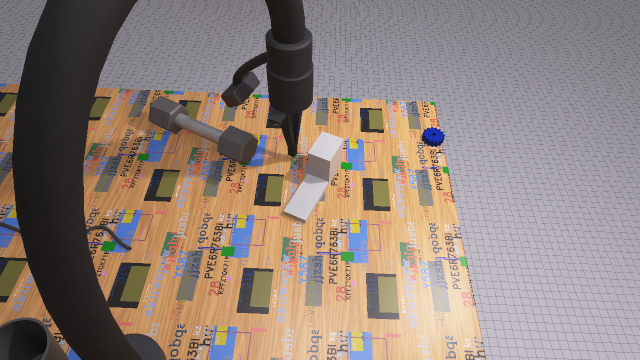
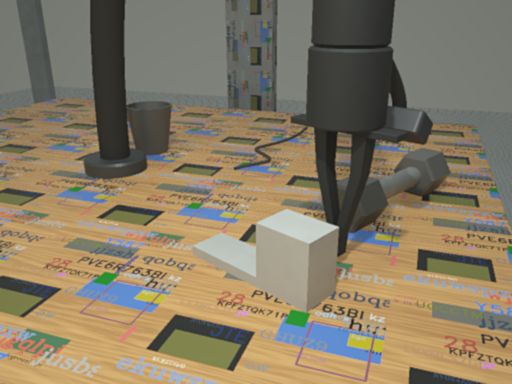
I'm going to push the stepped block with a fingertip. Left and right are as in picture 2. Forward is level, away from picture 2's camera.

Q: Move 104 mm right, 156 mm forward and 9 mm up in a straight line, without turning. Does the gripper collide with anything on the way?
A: Yes
